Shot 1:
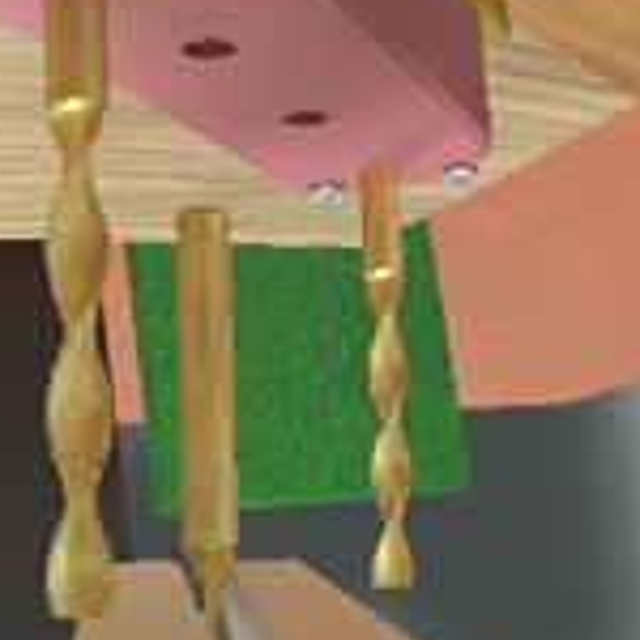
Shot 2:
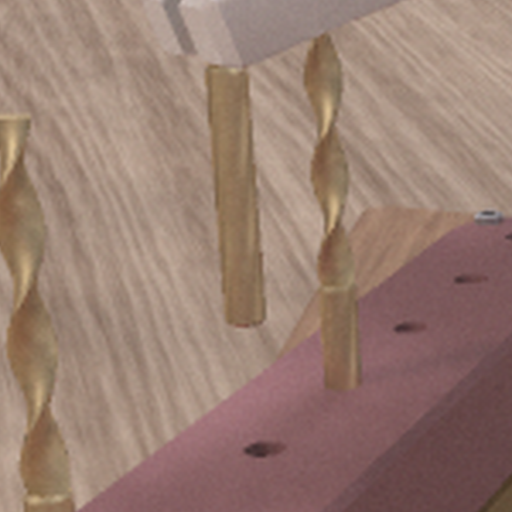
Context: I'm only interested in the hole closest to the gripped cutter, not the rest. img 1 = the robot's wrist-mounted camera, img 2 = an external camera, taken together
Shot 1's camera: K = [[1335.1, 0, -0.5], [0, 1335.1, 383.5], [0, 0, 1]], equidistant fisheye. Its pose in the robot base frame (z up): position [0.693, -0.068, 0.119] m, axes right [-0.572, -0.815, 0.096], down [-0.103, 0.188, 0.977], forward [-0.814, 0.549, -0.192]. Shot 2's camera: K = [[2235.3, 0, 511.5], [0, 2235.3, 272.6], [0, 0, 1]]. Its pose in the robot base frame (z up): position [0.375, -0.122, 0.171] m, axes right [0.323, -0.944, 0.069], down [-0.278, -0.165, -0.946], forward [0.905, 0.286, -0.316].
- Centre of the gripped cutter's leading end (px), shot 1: (202, 211)
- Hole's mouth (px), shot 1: (209, 49)
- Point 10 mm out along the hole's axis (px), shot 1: (213, 155)
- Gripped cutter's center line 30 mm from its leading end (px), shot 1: (208, 559)
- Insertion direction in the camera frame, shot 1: [0.00, -0.99, 0.13]
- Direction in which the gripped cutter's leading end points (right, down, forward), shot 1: [0.00, -0.99, 0.13]
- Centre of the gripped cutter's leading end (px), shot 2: (246, 322)
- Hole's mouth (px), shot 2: (264, 449)
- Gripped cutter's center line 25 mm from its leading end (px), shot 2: (228, 104)
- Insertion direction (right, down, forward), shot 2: [0.04, 0.96, 0.28]
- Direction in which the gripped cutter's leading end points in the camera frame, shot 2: [0.04, 0.96, 0.28]
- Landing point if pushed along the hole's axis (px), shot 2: (256, 447)
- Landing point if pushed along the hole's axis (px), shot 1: (195, 51)
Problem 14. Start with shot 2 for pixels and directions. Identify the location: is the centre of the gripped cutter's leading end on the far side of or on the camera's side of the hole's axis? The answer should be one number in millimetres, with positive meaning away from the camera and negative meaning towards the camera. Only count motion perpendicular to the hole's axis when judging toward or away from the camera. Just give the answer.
0.8
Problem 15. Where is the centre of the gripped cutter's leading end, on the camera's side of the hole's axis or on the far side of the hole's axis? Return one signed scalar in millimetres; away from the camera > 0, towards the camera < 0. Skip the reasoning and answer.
0.8
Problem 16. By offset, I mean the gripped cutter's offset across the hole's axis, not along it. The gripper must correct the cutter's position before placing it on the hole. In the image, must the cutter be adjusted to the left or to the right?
To the right
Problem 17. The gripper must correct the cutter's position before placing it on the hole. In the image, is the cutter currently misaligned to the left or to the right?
To the left
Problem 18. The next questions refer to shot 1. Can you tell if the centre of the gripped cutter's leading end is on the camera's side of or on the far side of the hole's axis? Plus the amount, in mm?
Far side, 0.3 mm
